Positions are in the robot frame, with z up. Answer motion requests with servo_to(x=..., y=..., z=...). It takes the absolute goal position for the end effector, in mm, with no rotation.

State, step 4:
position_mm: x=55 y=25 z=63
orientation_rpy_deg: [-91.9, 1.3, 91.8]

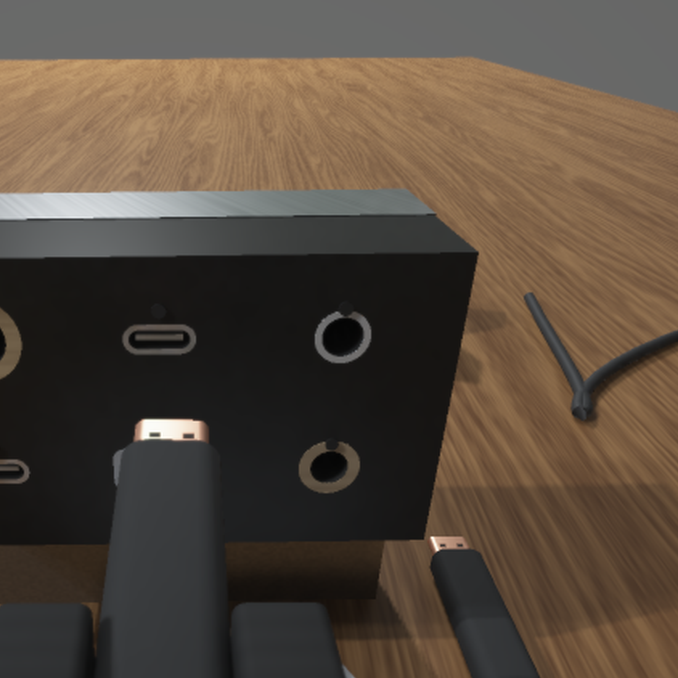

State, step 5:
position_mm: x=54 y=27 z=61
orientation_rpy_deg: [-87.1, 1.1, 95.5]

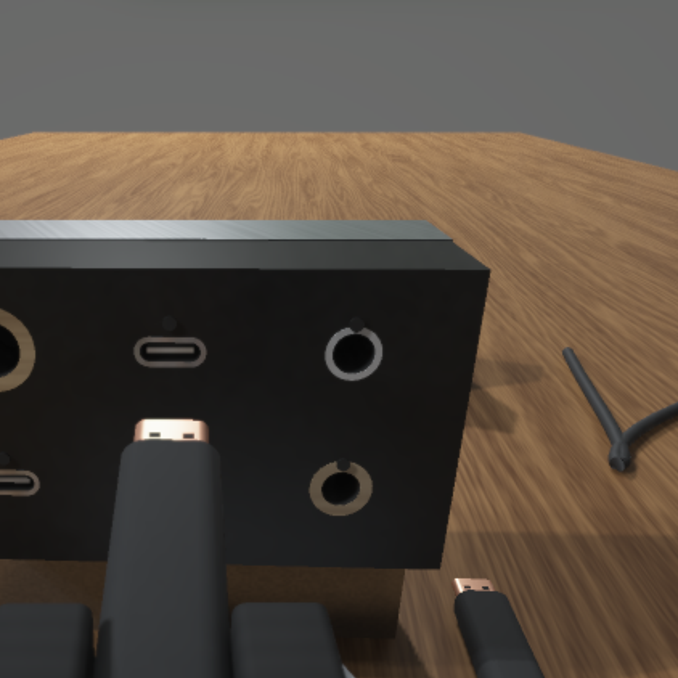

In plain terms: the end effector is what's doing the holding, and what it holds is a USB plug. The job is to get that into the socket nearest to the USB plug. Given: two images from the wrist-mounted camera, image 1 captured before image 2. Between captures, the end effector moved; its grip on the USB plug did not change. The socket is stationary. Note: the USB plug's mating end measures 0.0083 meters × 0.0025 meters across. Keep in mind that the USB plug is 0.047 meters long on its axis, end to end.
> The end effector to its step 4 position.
servo_to(x=55, y=25, z=63)
